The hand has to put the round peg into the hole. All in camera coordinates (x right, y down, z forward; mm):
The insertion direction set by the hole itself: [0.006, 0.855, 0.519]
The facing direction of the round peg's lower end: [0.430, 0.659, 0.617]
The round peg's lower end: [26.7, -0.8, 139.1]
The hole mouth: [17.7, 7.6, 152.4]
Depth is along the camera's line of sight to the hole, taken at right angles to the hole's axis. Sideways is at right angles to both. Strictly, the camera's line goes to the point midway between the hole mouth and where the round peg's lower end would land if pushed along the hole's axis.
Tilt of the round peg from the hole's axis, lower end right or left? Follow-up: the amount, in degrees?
23° right
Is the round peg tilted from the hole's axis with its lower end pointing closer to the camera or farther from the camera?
farther
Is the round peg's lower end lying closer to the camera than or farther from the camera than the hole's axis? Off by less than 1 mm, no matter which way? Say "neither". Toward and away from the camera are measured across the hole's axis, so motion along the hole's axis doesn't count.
closer
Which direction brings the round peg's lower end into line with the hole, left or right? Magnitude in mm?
10.2 mm left
